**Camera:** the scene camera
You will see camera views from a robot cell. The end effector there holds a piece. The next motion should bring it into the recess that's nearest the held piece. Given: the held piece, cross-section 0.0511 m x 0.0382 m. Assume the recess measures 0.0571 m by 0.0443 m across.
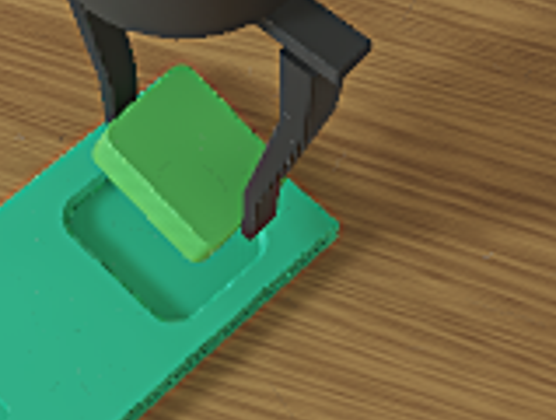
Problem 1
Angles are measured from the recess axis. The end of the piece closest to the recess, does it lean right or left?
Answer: It leans left.
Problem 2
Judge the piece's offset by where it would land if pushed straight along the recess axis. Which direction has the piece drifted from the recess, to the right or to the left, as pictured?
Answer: It has drifted to the right.
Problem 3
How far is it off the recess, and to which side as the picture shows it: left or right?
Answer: 6.4 mm to the right
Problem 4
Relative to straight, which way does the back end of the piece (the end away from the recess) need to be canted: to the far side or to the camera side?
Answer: Far side
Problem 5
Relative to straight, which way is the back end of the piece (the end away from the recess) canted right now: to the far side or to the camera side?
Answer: Camera side
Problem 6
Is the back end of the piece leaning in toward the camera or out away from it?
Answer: toward
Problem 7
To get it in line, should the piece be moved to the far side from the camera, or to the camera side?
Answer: To the camera side, 5.1 mm.
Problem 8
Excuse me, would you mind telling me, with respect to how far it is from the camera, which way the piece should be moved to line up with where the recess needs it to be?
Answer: Nearer the camera
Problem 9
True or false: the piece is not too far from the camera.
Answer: False
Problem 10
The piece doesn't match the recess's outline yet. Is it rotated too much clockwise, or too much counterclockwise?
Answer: It's rotated too much counterclockwise.
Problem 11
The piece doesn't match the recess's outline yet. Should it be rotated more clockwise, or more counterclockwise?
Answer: It should be rotated more clockwise.
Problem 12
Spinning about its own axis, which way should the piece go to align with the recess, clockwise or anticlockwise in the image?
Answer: It should go clockwise.
